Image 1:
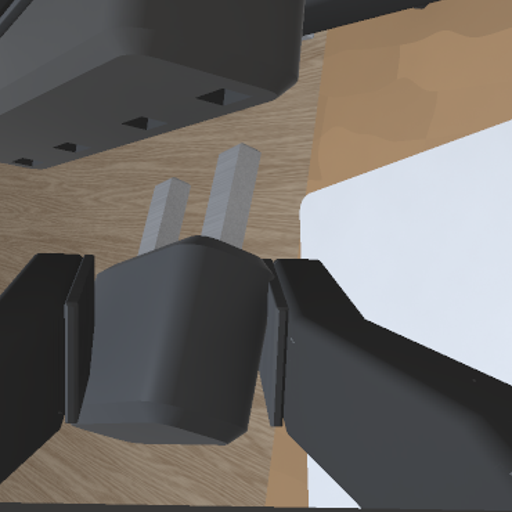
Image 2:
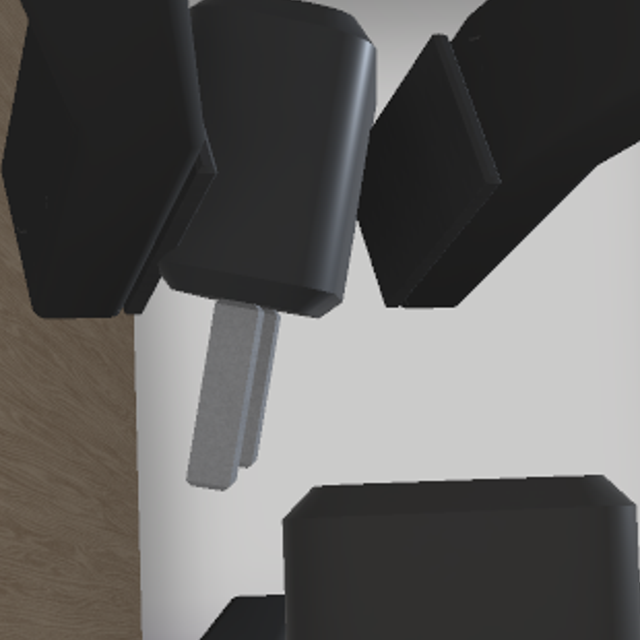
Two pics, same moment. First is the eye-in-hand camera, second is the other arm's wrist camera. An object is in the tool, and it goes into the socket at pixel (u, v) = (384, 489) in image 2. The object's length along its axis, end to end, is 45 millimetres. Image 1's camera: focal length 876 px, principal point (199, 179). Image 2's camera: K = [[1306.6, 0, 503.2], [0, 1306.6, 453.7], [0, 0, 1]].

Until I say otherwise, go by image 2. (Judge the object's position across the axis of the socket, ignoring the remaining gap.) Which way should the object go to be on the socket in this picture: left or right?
right
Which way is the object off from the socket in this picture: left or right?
left
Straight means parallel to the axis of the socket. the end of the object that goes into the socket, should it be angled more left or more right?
right
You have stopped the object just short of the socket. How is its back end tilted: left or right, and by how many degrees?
Right, 11°
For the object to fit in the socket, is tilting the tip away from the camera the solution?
No
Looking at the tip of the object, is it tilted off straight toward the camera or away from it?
Away
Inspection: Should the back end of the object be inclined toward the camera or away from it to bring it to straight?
The back end should be inclined 9° away from the camera.
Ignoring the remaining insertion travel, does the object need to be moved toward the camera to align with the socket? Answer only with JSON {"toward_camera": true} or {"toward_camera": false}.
{"toward_camera": true}
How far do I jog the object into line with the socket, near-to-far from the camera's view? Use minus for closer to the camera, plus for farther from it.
-21 mm
